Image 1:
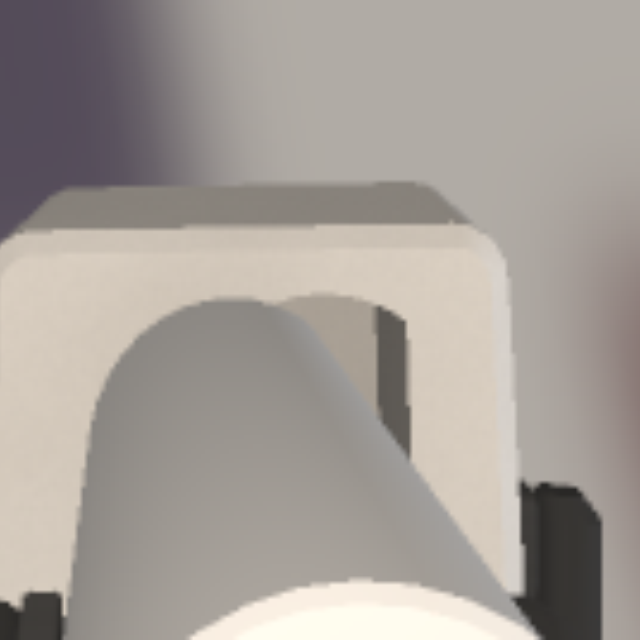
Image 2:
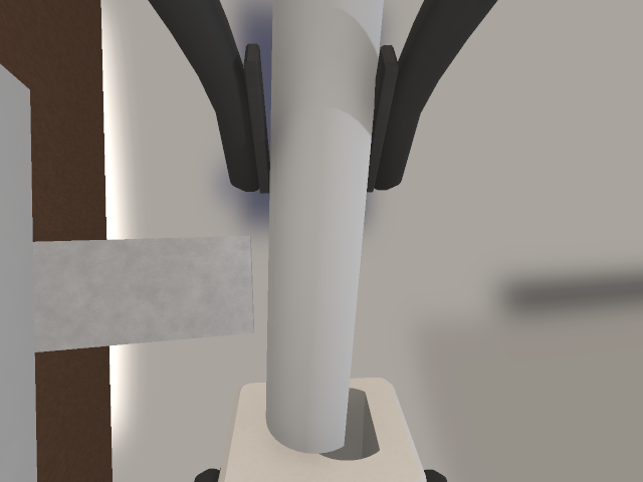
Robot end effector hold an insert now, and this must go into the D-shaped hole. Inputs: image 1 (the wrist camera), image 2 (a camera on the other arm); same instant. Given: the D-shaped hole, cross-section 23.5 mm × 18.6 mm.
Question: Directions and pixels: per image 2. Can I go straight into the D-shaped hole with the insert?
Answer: Not yet. Tilt the insert's tail end 2.9 deg to the left and 2.3 deg toward the viewer, pivoting on its tip. Shift the insert 8 mm to the right. Then guide it straight in.
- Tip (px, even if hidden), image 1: [230, 451]
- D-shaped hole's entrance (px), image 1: [325, 451]
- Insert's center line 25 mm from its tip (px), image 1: [248, 519]
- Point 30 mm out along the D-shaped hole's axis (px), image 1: [345, 555]
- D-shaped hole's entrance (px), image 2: [344, 419]
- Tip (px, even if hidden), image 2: [312, 417]
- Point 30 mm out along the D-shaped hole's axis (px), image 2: [347, 311]
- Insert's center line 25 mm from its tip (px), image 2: [318, 326]
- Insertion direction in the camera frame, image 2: [0.00, 0.94, 0.33]
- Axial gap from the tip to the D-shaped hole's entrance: 1 mm
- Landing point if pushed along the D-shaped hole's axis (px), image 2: [312, 420]
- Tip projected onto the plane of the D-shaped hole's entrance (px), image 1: [230, 448]
